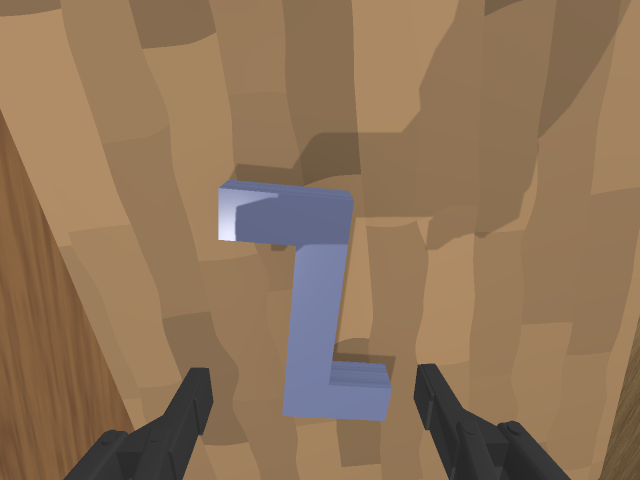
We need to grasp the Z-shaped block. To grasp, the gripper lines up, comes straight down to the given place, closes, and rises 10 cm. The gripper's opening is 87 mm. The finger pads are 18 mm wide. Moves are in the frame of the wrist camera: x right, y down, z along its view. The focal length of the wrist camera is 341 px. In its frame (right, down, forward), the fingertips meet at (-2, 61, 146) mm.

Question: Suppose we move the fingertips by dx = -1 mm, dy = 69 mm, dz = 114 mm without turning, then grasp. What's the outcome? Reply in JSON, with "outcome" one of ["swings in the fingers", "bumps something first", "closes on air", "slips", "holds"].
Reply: {"outcome": "bumps something first"}

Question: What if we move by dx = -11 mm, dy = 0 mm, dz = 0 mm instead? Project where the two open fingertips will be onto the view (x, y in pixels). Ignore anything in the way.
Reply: (184, 385) and (388, 381)

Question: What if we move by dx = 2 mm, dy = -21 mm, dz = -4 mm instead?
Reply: (214, 338) and (424, 335)

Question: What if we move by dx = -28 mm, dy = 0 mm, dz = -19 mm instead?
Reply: (120, 407) and (355, 402)

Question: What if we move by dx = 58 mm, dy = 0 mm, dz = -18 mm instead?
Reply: (352, 405) and (581, 401)

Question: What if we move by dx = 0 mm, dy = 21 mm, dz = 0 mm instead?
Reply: (211, 434) and (415, 429)
